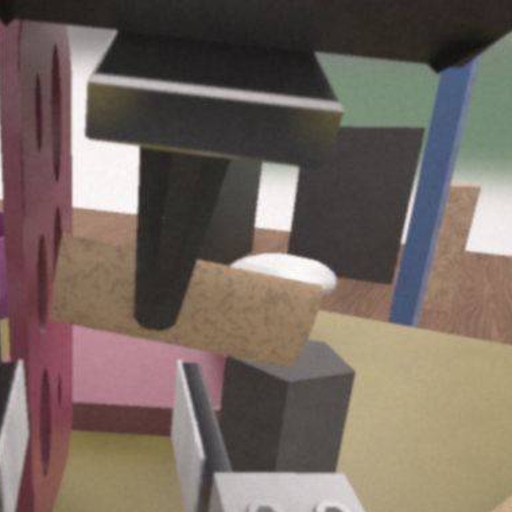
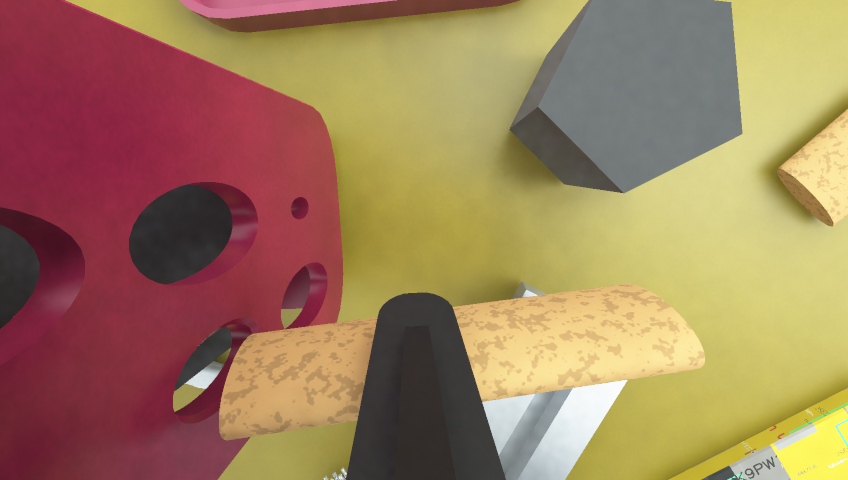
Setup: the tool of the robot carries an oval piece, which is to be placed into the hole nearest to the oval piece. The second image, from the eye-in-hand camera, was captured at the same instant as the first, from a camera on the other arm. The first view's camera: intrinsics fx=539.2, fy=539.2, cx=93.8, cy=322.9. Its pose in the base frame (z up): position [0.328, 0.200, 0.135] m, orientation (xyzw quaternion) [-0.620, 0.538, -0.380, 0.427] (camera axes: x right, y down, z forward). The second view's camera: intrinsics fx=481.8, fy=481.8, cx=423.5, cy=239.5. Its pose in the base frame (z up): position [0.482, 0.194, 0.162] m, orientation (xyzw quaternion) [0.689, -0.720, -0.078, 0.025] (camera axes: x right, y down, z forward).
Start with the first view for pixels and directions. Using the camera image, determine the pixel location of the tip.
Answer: [56, 278]
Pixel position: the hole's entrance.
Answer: [42, 285]
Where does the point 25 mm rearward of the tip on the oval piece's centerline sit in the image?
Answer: [155, 298]
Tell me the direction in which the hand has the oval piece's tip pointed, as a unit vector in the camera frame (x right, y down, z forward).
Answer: [-0.98, -0.19, 0.01]
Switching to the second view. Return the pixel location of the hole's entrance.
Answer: [224, 364]
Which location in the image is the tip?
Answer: [243, 380]
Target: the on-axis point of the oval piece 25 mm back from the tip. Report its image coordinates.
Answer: [415, 355]
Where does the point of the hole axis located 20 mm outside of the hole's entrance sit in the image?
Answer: [356, 362]
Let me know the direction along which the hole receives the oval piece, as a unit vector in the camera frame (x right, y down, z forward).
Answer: [-1.00, 0.04, 0.08]
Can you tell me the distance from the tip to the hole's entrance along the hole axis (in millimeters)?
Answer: 4
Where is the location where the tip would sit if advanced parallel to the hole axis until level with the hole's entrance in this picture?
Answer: [217, 380]
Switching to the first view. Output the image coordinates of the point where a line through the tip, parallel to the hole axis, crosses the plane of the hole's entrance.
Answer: [41, 277]
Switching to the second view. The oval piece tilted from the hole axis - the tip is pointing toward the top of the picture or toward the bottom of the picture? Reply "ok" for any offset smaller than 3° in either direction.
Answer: Down
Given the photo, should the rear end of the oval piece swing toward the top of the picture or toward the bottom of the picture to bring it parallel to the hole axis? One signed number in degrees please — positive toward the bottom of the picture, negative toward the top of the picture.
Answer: 7.0
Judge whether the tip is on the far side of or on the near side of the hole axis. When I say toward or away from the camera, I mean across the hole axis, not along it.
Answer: Near side
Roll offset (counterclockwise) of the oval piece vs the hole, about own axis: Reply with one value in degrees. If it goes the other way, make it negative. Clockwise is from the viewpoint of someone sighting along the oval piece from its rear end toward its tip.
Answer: 7.8
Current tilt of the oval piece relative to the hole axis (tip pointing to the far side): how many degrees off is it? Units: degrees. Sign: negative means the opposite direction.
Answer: -7.6
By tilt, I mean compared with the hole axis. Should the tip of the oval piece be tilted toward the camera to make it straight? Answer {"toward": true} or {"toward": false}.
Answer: {"toward": false}
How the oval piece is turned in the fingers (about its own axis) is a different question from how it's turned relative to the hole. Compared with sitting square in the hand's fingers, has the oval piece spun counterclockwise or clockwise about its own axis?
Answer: Clockwise
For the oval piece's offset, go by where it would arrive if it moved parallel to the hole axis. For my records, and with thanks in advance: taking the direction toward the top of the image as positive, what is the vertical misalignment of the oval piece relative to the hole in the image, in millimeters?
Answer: -2 mm
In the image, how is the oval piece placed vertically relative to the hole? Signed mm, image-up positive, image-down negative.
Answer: -2 mm
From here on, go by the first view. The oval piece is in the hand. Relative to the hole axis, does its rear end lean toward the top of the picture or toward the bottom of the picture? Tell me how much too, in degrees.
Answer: 8.4° down
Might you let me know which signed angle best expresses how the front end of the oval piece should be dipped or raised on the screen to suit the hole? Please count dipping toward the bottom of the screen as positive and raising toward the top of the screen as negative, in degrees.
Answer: +8.4°
